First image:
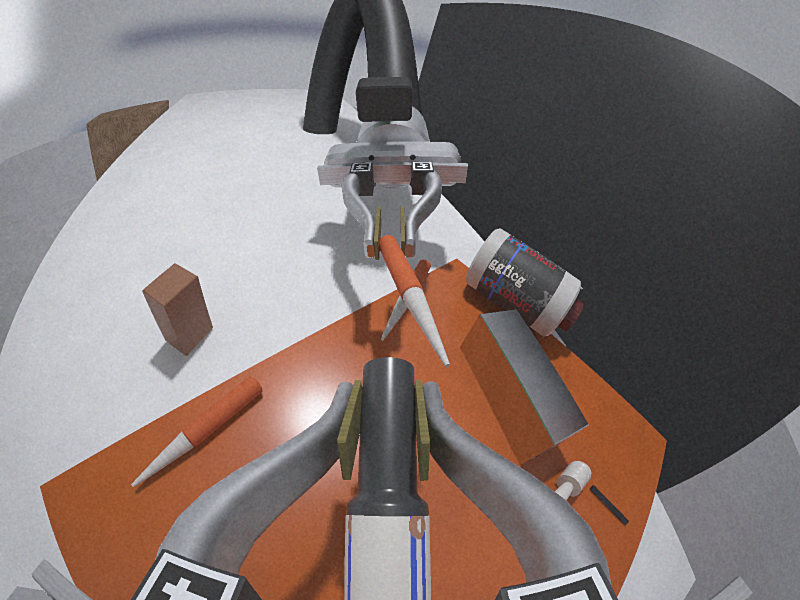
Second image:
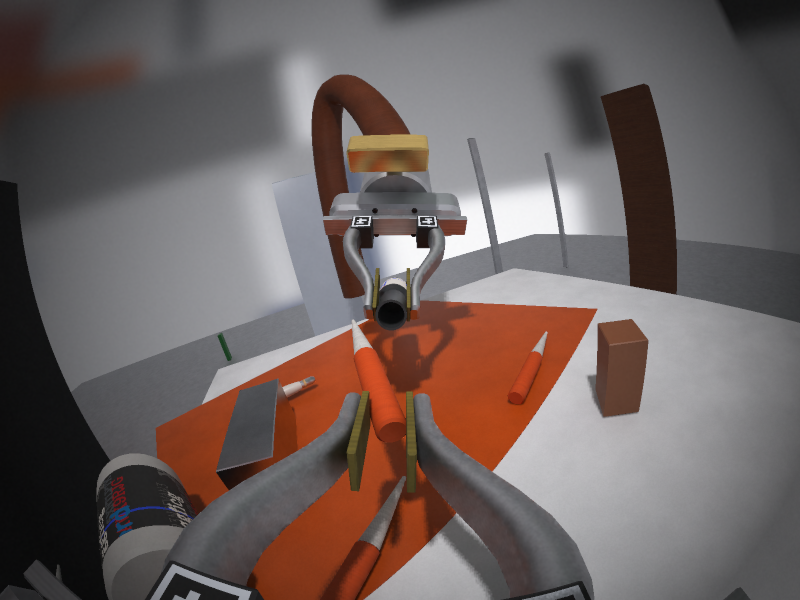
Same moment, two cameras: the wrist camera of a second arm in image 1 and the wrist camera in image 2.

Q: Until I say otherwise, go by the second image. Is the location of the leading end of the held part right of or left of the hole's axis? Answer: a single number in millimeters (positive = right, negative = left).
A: -23
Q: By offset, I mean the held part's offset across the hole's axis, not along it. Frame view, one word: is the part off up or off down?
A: down
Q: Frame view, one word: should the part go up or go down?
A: up
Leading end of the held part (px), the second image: (353, 321)
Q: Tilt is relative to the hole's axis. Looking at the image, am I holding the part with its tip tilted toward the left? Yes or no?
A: Yes
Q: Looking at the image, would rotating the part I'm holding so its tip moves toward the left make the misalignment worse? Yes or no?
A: Yes
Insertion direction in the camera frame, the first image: [0.01, 0.78, -0.63]
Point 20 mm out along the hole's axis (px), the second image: (389, 323)
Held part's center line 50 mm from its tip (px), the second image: (367, 362)
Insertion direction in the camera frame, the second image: [0.00, -0.18, 0.98]
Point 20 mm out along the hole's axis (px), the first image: (389, 326)
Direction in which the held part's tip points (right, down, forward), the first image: [0.28, 0.63, -0.72]
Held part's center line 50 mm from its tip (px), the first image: (410, 289)
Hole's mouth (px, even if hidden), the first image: (388, 369)
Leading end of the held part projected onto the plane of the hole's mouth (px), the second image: (353, 320)
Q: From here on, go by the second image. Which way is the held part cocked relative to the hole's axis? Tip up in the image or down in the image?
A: Up
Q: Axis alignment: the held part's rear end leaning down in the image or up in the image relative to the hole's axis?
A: Down
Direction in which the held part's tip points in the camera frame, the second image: [-0.27, -0.33, 0.90]
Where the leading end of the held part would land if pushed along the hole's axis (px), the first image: (448, 372)
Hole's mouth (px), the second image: (391, 315)
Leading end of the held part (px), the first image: (447, 365)
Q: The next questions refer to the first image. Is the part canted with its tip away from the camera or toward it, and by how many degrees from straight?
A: Tip toward the camera, 9°
